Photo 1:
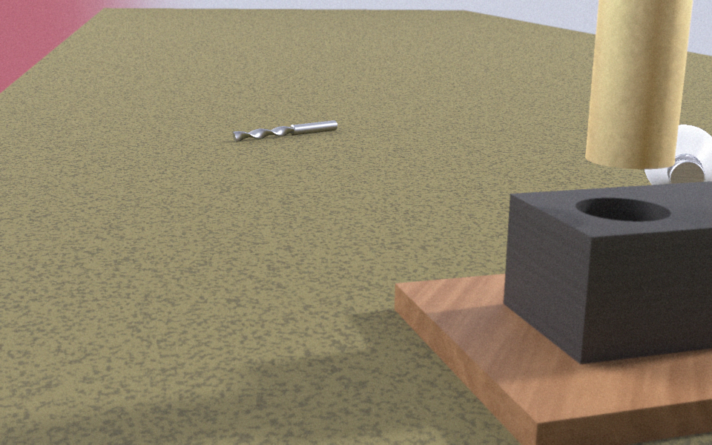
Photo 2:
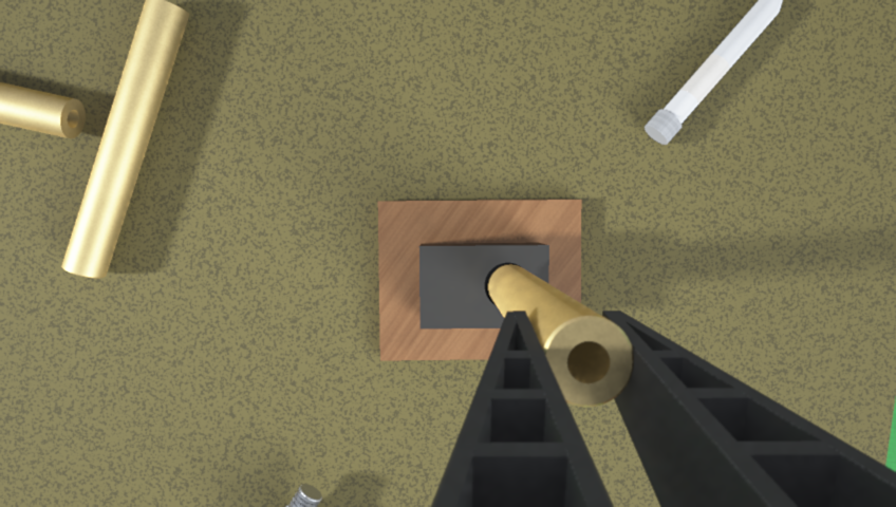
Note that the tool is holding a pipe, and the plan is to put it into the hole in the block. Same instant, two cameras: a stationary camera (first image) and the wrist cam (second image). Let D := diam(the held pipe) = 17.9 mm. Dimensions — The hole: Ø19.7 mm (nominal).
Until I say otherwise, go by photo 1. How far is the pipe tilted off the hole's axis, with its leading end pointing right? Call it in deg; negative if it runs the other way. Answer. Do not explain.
0
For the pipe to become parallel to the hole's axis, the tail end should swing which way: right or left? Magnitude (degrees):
0 deg
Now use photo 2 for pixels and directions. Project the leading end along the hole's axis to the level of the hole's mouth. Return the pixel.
[507, 283]
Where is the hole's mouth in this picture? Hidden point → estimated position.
[507, 285]
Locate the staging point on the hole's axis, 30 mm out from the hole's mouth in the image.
[516, 295]
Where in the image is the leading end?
[510, 286]
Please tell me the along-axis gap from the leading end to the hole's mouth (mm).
11 mm
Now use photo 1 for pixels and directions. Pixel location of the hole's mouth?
[622, 209]
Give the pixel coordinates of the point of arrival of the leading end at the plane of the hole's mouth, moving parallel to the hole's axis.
[624, 210]
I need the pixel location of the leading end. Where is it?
[629, 160]
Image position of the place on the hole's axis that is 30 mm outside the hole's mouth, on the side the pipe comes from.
[636, 66]
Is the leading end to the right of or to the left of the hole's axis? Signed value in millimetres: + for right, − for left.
0
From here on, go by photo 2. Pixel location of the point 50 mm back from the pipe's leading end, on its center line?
[529, 304]
